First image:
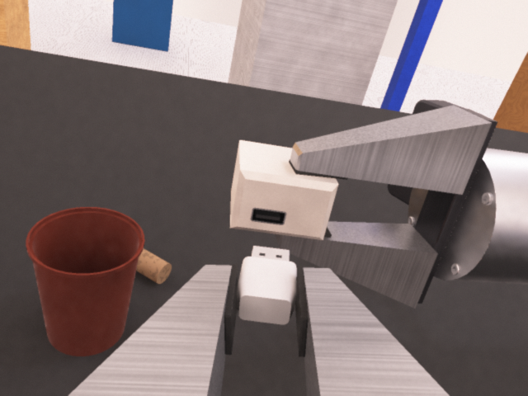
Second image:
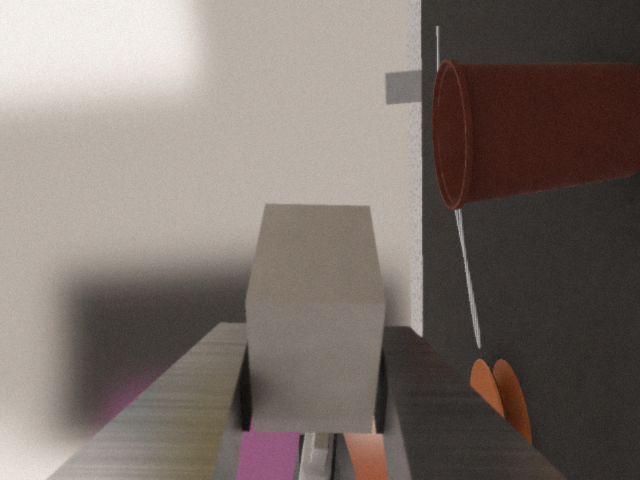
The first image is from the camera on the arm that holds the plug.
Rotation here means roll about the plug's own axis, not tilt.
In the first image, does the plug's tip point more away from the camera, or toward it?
Away
